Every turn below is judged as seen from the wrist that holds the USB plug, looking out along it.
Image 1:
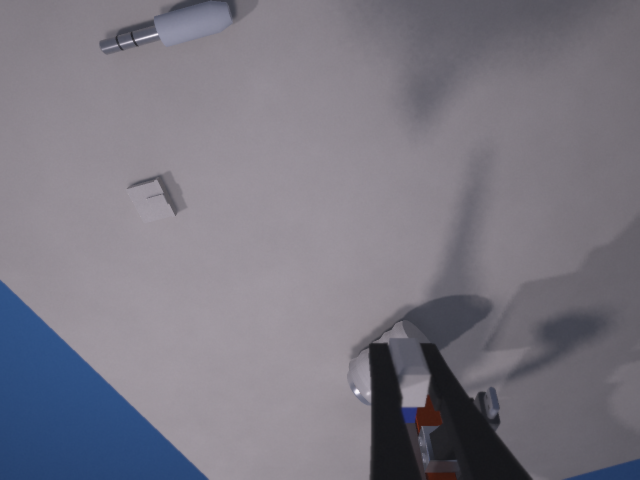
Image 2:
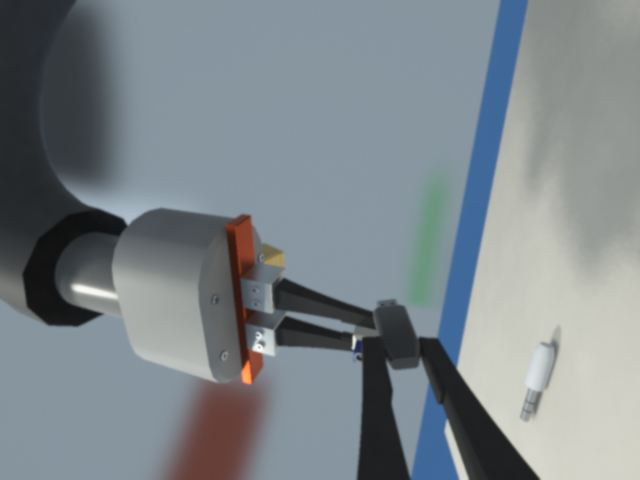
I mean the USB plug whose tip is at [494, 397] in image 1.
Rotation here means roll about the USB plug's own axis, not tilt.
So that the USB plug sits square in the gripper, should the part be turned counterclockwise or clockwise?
Clockwise

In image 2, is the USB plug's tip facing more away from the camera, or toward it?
Away

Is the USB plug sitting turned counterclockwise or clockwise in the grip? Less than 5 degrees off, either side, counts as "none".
Counterclockwise
